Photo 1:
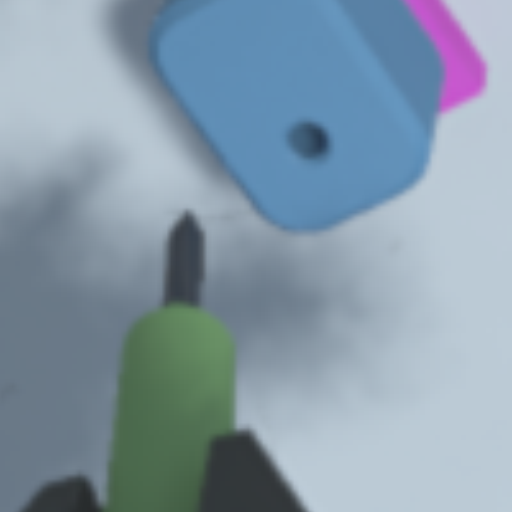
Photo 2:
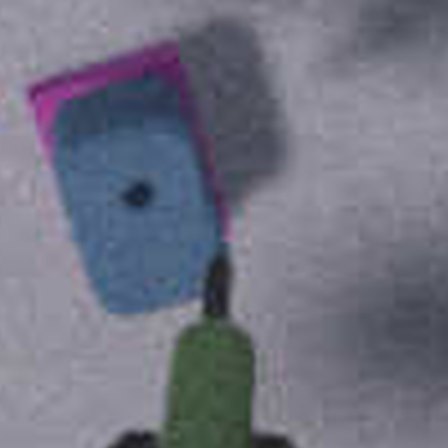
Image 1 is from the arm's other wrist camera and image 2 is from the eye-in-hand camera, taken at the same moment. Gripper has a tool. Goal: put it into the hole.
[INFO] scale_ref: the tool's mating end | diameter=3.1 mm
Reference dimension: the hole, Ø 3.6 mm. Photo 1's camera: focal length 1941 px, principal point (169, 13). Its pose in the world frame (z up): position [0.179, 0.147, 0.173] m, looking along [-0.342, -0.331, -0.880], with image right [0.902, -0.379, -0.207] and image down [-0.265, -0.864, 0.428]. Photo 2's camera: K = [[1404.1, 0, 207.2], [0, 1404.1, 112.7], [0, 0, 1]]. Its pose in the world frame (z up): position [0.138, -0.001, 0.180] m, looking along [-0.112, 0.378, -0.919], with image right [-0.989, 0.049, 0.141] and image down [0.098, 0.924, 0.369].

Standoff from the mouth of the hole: 12 mm
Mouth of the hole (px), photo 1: (306, 143)
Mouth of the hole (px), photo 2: (140, 196)
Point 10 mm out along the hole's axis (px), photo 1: (289, 201)
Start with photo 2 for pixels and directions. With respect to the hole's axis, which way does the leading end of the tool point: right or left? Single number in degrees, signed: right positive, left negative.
10
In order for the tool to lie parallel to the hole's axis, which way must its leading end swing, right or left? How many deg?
Left, 10°
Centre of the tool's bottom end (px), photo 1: (188, 211)
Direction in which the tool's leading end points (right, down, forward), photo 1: [0.04, -0.38, 0.93]
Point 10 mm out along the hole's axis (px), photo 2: (148, 232)
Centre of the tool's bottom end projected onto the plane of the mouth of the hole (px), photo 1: (214, 143)
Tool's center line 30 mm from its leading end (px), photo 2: (210, 394)
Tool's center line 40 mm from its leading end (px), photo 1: (169, 497)
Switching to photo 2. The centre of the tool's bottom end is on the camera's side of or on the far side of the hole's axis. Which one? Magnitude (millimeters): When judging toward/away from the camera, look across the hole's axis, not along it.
Far side, 4 mm
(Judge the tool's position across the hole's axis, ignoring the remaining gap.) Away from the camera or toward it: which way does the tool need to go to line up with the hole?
toward
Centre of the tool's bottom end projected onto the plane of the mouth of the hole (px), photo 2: (206, 206)
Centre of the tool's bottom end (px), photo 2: (220, 250)
